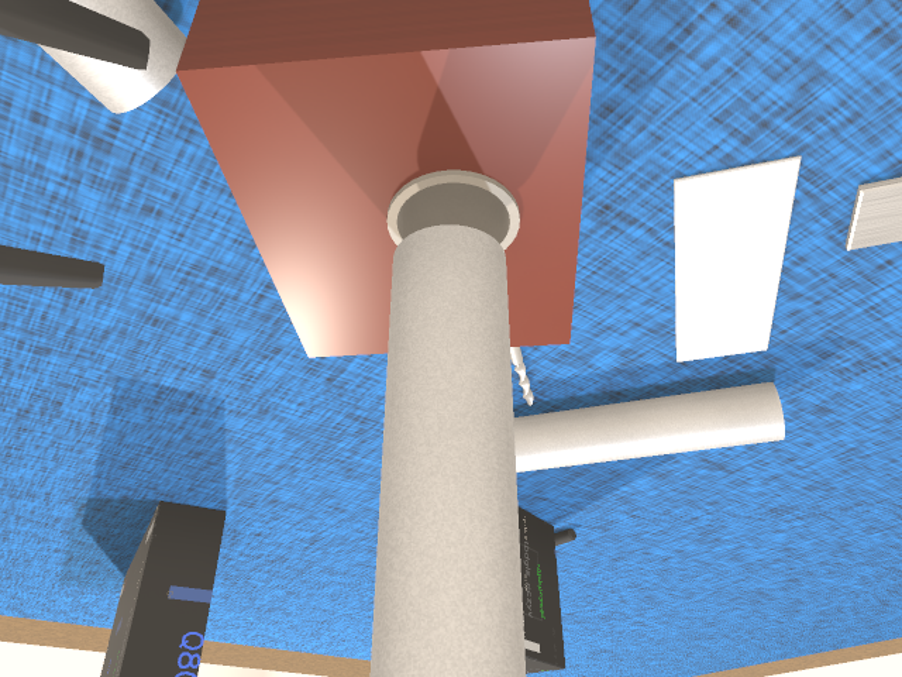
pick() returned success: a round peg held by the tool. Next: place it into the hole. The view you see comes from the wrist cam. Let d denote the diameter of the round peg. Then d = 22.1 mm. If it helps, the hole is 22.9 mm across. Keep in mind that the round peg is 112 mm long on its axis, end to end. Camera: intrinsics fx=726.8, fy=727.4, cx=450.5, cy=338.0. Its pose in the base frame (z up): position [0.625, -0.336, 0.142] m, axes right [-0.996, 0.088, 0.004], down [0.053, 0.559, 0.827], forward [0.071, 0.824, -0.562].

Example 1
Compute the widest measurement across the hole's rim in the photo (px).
113 px

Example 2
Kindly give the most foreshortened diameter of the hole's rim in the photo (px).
78 px

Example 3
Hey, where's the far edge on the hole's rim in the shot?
[453, 261]

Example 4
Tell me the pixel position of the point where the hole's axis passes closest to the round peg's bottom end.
[453, 259]

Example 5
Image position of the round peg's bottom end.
[449, 261]

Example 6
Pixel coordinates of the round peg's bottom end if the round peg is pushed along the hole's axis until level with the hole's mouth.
[449, 226]

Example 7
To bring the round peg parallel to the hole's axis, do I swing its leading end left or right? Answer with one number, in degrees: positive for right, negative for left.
0

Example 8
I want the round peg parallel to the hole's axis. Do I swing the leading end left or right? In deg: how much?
0°

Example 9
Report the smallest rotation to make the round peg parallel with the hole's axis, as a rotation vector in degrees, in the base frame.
[2, -1, 0]

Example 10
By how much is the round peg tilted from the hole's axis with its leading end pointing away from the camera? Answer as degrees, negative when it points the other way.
-2

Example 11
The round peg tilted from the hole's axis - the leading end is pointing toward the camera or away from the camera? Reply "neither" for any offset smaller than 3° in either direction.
neither

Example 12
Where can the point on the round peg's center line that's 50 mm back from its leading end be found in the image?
[448, 510]

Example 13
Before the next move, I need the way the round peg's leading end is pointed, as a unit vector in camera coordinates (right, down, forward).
[0.00, -0.85, 0.53]

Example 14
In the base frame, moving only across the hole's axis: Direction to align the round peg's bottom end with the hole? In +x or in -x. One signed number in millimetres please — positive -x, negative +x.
0.9

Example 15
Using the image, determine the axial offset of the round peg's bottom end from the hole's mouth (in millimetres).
9.2 mm

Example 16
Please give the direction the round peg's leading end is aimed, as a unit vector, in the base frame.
[-0.01, -0.04, -1.00]

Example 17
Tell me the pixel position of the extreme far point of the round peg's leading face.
[449, 294]

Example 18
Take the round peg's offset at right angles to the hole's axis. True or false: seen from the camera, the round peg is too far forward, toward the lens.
False

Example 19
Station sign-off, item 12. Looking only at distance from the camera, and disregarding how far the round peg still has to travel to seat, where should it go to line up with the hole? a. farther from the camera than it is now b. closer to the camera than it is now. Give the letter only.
b

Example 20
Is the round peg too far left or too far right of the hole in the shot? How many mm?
Left, 0.8 mm

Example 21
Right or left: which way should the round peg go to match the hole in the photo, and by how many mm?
Right, 0.8 mm

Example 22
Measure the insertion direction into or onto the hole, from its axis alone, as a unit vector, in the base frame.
[0.00, 0.00, -1.00]

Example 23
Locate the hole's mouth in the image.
[453, 224]

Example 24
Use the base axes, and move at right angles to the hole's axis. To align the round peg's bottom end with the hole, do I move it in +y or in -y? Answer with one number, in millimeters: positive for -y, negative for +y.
0.6
